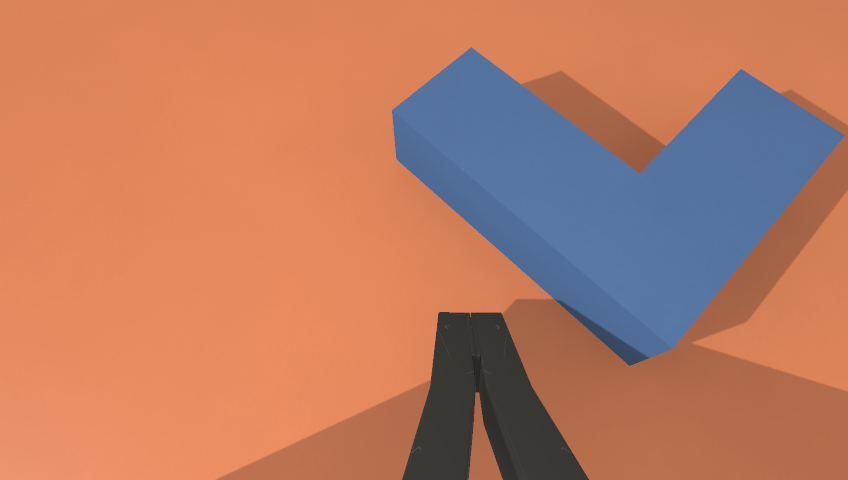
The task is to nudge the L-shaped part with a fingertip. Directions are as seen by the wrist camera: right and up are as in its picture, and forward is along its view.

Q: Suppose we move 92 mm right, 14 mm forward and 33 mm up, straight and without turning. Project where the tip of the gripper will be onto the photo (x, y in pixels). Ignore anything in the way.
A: (840, 183)

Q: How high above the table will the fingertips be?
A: 11 mm

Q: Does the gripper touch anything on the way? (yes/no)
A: yes
